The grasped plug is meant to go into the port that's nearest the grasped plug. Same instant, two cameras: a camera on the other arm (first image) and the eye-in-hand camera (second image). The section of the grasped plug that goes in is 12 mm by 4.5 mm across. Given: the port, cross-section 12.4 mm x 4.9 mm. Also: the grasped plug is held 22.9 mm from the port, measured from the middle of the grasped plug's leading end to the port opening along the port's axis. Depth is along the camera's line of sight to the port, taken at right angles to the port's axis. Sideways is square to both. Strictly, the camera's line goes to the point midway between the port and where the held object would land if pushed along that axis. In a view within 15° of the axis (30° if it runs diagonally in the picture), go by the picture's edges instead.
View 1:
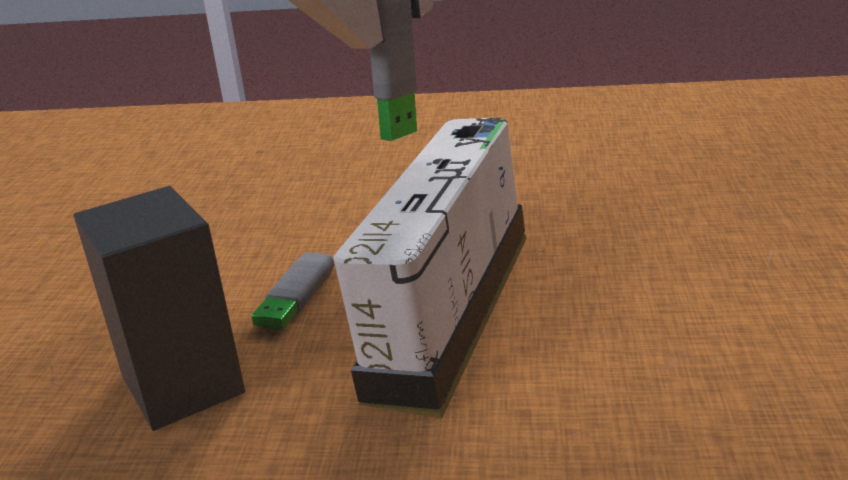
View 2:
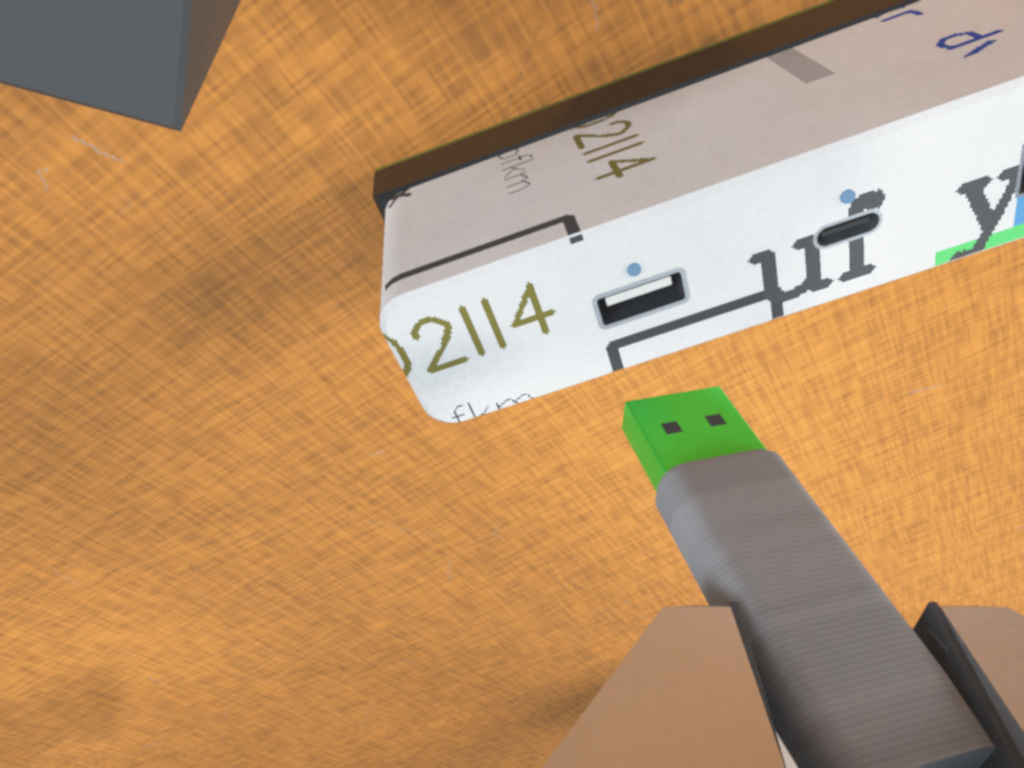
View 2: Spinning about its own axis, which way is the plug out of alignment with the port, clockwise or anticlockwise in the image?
It's out clockwise.

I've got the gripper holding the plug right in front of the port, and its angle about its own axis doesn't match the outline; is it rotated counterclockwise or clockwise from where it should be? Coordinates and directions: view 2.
It's rotated 18° clockwise from where it should be.

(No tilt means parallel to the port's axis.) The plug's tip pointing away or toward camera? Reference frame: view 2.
toward

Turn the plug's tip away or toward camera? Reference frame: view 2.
away

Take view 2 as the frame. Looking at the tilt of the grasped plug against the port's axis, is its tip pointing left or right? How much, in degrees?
left, 6°

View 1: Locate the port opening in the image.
(414, 202)

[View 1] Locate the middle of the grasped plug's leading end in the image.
(399, 135)

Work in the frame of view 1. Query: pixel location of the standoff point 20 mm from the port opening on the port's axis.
(403, 141)

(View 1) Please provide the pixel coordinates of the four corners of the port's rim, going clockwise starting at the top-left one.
(413, 194), (428, 194), (415, 211), (400, 211)

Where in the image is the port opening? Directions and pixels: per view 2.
(641, 299)

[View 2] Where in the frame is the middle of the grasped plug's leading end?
(669, 406)

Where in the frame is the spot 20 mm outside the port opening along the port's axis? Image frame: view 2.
(683, 384)

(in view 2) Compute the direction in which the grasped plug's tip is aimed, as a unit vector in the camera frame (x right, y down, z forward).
[-0.24, -0.61, 0.75]

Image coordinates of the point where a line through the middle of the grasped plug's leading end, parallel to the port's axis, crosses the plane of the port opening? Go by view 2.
(624, 305)

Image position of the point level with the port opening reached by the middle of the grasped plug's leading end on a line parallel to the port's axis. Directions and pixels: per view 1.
(411, 206)
